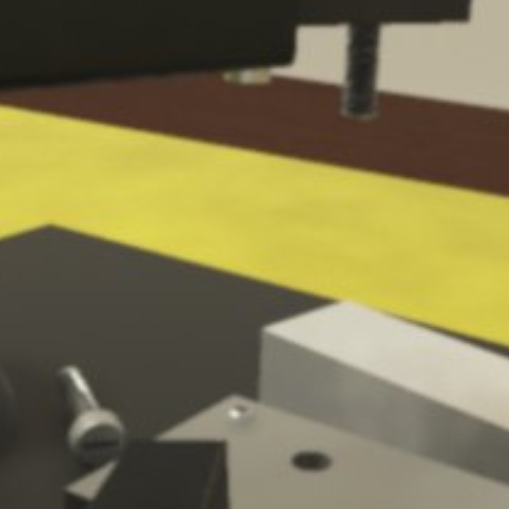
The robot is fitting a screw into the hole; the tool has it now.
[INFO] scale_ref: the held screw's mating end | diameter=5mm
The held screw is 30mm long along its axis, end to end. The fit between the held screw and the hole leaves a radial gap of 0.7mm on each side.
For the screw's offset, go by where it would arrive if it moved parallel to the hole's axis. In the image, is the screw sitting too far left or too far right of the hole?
Right
